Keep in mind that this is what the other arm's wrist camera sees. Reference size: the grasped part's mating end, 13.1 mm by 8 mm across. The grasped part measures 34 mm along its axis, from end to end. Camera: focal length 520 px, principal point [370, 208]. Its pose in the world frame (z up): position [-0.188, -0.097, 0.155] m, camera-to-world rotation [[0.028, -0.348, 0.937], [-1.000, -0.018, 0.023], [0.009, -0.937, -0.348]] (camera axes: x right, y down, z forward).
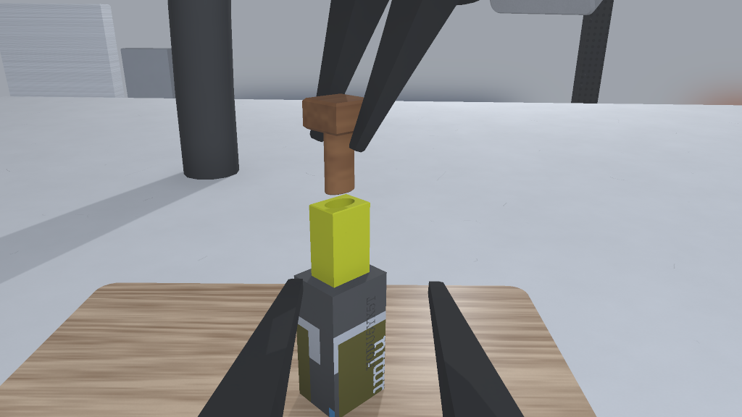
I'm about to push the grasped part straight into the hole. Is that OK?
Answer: Yes. It's lined up and straight, so slide it straight in.
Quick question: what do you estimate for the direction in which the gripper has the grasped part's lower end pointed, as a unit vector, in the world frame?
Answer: [0.00, 0.00, -1.00]
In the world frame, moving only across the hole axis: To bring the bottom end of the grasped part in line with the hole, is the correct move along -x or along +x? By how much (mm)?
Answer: 0 mm
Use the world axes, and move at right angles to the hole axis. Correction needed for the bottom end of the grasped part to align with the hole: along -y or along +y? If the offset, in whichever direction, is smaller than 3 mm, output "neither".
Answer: neither
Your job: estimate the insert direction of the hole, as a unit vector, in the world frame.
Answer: [0.00, 0.00, -1.00]
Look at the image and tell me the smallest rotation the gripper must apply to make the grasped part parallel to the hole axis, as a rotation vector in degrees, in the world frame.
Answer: [0, 0, 0]
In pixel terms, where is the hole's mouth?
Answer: [339, 203]
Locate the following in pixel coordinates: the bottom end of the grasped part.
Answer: [339, 190]
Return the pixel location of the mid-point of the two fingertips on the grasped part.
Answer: [335, 144]
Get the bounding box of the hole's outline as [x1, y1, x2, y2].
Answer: [324, 198, 354, 208]
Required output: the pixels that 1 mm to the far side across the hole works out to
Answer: 0.9
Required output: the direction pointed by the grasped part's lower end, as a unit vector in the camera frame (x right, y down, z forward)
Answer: [-0.01, 0.94, 0.35]
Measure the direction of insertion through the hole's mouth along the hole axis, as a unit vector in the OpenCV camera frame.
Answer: [-0.01, 0.94, 0.35]
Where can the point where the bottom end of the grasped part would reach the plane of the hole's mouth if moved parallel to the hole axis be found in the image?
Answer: [340, 203]
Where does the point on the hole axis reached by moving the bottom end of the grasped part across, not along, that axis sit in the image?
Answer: [339, 190]
